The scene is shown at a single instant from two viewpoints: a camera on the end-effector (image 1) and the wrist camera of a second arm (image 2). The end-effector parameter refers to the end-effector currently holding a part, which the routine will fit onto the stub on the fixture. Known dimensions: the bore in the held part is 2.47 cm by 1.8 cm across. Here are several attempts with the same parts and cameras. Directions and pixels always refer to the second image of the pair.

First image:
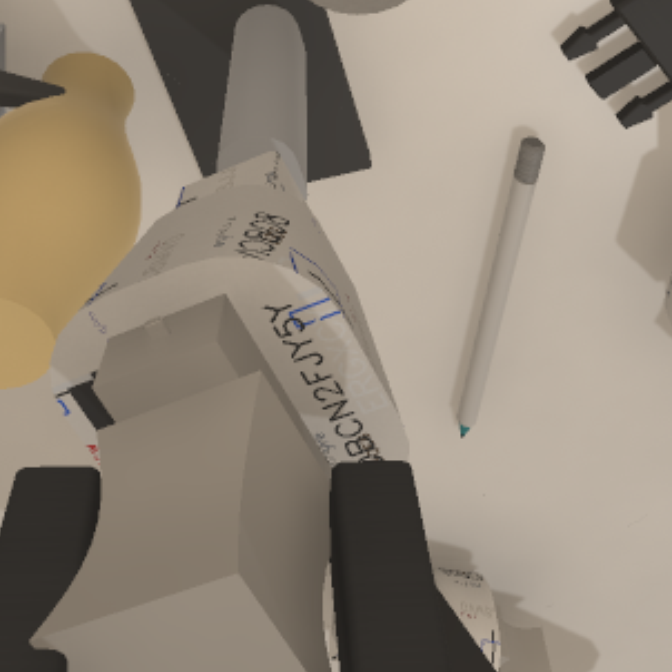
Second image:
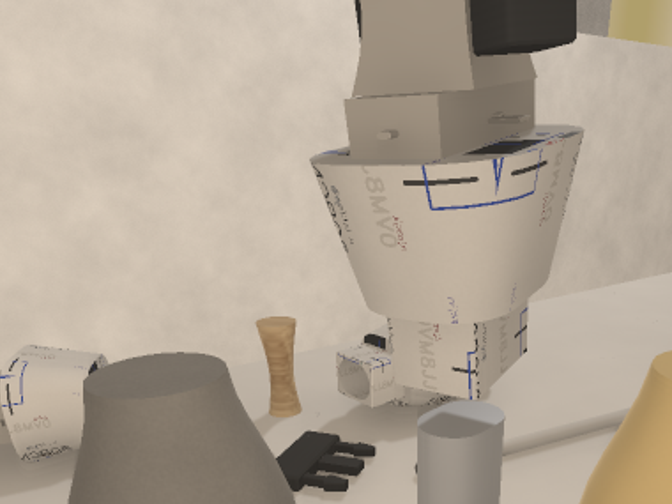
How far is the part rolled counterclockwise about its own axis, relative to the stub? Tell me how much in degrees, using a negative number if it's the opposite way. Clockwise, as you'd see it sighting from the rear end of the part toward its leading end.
+10.1

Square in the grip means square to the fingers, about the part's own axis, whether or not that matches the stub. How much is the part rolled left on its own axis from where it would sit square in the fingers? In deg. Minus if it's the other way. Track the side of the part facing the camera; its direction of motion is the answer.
-28.7

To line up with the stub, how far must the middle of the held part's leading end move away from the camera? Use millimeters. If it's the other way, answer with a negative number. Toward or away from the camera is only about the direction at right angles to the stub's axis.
0.0
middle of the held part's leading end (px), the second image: (463, 366)
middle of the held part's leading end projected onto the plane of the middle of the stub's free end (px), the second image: (461, 418)
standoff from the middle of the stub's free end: 13.3 mm

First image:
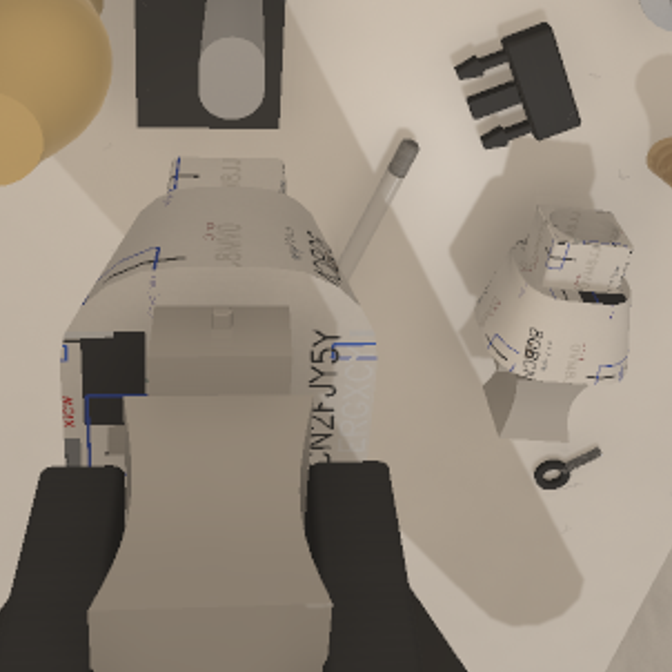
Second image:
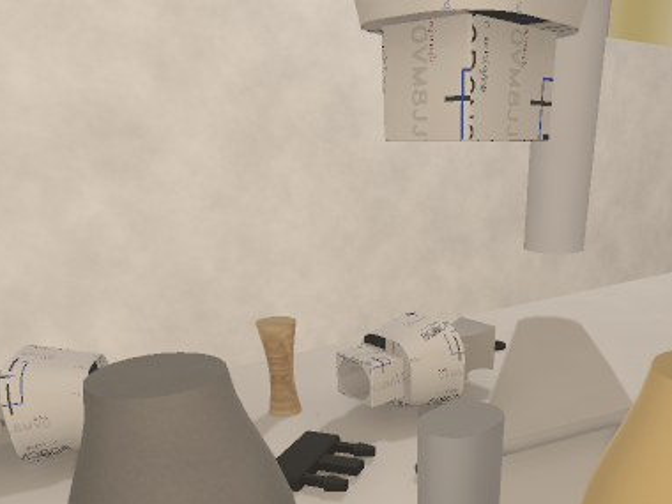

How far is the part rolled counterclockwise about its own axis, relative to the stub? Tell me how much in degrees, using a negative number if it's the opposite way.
0.0

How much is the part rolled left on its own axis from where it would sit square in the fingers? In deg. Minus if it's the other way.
0.0

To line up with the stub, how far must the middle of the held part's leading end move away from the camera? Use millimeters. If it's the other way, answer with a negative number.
0.0
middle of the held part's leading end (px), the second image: (468, 141)
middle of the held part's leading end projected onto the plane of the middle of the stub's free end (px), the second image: (461, 418)
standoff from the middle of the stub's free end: 61.3 mm

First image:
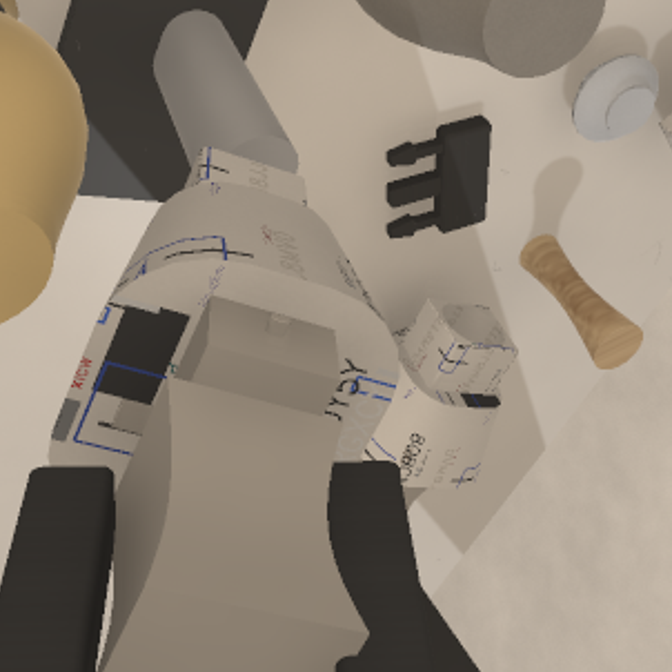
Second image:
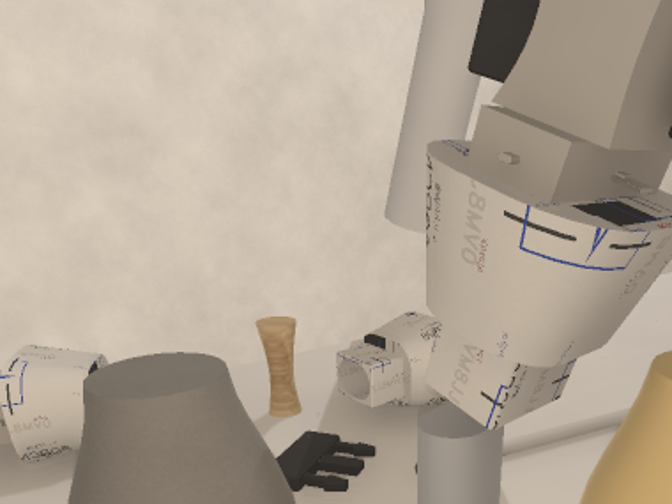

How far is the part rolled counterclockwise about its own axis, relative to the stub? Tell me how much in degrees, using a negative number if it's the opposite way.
-1.9

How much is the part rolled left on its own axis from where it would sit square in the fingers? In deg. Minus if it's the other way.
+19.3

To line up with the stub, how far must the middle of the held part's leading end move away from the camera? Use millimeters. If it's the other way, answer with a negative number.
+2.0
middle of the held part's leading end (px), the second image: (493, 389)
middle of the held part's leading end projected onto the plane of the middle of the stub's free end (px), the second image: (491, 422)
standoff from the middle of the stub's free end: 8.7 mm

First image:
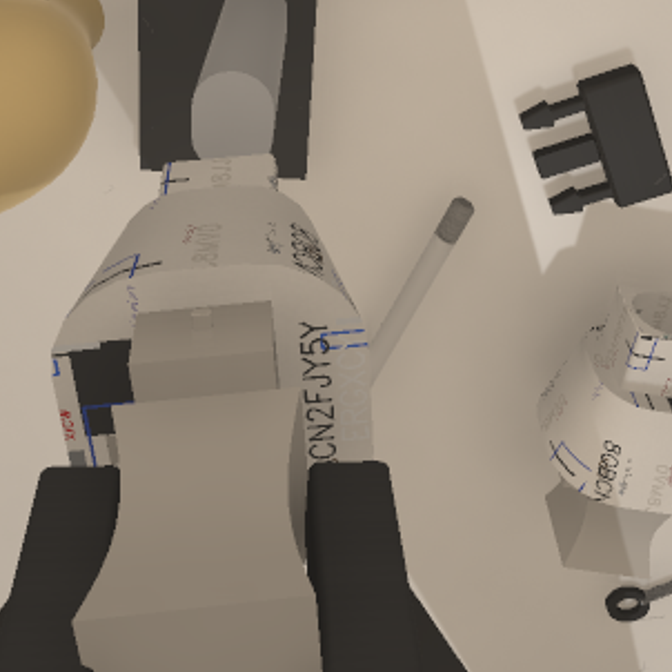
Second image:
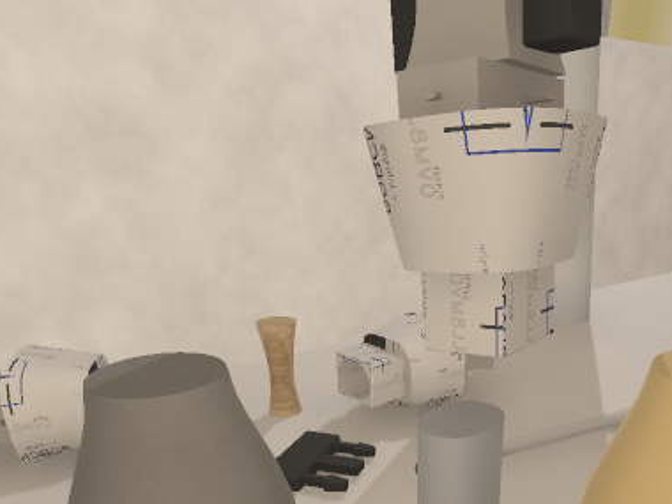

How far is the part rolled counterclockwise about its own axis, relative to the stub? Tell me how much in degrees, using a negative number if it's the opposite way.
+6.6

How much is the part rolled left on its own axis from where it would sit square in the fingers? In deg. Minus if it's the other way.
-6.6

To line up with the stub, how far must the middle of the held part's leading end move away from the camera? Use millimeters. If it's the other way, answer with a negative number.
-10.4
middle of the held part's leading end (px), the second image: (491, 340)
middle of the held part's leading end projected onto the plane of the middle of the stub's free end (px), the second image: (488, 402)
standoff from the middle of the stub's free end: 16.5 mm
